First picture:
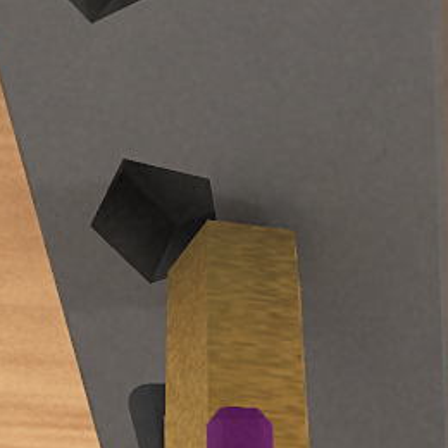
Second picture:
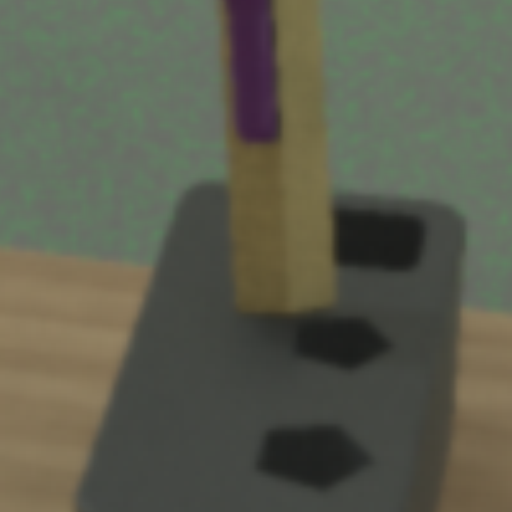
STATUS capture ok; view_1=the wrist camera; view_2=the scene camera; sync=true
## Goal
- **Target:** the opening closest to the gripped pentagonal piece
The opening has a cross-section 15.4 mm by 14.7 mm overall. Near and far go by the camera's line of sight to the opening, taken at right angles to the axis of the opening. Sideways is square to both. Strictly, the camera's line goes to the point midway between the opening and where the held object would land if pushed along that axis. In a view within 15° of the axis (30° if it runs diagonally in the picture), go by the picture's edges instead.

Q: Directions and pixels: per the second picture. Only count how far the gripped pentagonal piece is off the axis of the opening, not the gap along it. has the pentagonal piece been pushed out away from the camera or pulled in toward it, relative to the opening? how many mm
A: pushed out away from the camera, 5 mm
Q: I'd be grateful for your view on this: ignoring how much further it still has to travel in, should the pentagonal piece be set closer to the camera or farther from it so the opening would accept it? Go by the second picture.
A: closer
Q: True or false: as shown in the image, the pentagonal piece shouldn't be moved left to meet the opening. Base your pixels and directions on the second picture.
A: True
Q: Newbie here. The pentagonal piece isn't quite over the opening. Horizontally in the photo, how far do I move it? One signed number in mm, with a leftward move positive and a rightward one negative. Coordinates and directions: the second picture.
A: -8 mm
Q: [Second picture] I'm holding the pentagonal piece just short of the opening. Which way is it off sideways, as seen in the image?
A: Left.
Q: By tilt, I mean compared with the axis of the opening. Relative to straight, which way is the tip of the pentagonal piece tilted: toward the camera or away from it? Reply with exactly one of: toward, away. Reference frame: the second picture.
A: toward
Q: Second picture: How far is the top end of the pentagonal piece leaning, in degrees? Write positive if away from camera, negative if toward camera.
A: +21.5°
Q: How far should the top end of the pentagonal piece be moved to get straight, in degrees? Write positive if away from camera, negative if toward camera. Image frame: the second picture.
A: -21.5°
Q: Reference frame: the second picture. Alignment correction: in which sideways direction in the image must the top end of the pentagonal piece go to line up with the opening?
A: Right
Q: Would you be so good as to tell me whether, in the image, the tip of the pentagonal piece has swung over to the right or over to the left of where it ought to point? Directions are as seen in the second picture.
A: It has swung 5.2° over to the right.
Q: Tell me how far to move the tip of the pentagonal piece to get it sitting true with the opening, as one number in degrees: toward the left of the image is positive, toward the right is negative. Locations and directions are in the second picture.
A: 5.2°
